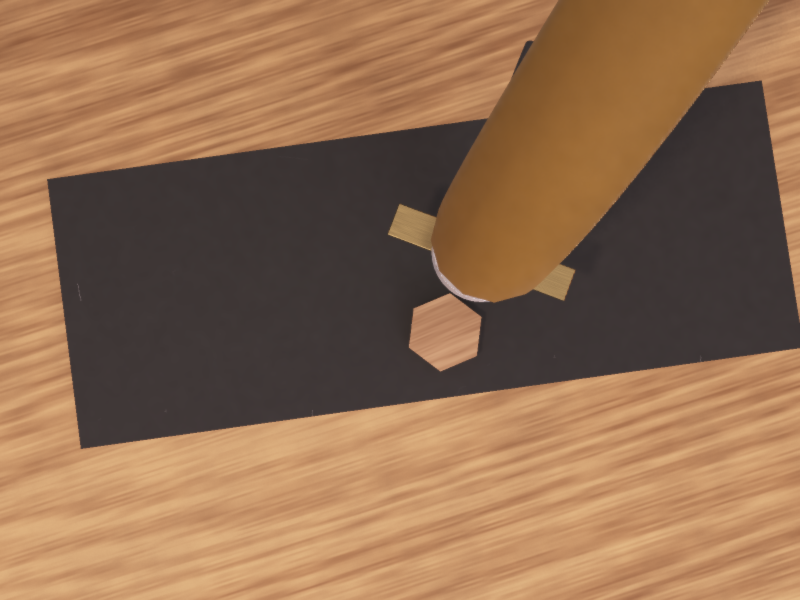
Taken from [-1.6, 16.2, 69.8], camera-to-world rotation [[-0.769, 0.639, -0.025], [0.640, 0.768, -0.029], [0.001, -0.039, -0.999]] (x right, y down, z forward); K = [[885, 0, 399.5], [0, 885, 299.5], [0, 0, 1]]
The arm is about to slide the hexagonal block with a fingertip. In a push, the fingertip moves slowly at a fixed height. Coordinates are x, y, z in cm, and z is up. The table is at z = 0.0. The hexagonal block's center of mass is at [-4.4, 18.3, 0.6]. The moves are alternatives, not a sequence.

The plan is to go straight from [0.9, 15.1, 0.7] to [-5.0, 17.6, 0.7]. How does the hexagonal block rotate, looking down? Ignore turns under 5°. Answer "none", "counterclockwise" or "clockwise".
clockwise

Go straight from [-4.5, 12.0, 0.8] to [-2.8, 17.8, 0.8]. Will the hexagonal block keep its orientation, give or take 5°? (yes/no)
no

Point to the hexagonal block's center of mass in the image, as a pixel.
[444, 332]

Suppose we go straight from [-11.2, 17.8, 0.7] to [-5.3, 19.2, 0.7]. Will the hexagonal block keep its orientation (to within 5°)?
No

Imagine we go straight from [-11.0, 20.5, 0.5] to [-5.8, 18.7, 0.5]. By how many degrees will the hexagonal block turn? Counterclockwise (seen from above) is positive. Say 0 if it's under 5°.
0

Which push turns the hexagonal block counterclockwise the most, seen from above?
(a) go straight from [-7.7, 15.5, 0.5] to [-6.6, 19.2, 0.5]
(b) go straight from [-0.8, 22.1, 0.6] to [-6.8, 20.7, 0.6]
(b)
